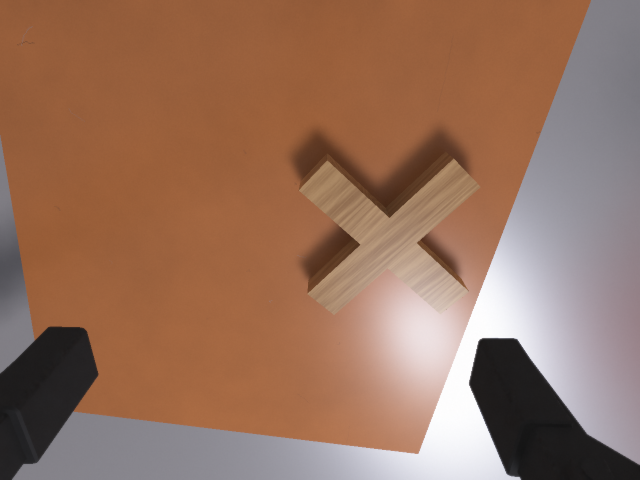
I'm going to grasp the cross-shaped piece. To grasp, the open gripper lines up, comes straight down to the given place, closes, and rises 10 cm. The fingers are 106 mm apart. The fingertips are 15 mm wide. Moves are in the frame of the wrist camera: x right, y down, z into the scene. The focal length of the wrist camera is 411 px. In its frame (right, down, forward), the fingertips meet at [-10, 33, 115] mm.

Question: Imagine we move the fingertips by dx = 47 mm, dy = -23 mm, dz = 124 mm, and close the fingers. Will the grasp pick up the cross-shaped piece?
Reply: Yes

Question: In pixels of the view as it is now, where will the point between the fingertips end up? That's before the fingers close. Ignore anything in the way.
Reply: [383, 257]
